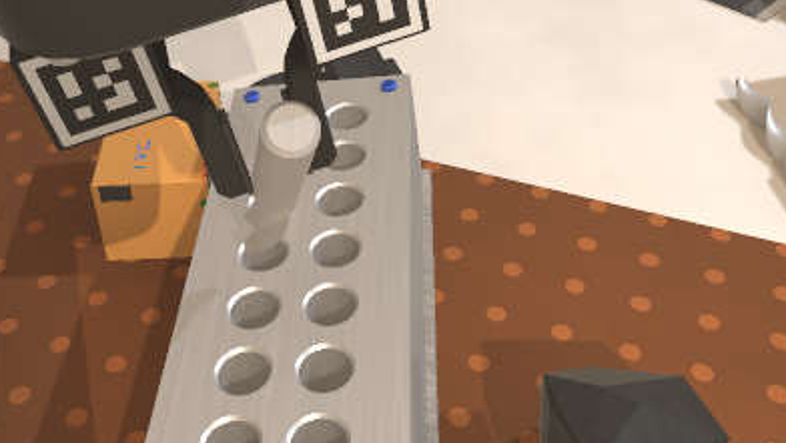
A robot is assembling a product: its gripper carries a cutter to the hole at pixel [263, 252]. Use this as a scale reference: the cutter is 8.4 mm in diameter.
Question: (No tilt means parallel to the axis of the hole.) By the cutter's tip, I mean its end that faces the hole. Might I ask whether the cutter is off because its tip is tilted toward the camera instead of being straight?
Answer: No
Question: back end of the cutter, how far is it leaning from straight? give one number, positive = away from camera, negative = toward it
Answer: -36.8°
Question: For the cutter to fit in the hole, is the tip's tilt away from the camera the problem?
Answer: Yes
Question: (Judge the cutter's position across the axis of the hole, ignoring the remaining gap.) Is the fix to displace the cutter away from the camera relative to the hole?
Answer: Yes
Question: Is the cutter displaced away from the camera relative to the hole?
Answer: No
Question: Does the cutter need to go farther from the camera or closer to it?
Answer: Farther from the camera, by 8 mm.
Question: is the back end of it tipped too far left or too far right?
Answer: right
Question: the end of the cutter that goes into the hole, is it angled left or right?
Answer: left
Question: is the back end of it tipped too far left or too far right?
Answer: right
